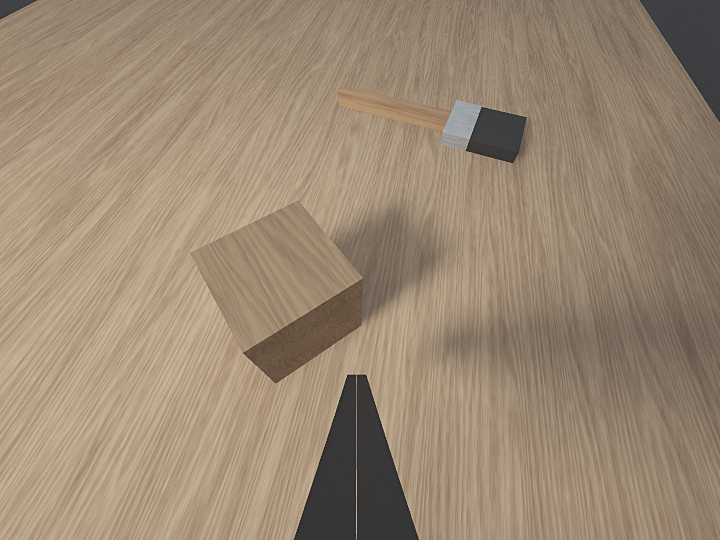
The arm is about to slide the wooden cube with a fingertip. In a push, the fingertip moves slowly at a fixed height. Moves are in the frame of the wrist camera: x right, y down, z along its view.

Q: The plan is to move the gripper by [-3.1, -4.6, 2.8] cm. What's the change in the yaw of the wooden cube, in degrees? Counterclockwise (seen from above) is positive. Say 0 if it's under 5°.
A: 13

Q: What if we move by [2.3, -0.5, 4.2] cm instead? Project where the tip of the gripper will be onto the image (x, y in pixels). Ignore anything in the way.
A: [397, 354]

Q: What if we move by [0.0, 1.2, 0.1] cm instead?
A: [356, 414]

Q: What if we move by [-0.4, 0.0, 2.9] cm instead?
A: [350, 368]
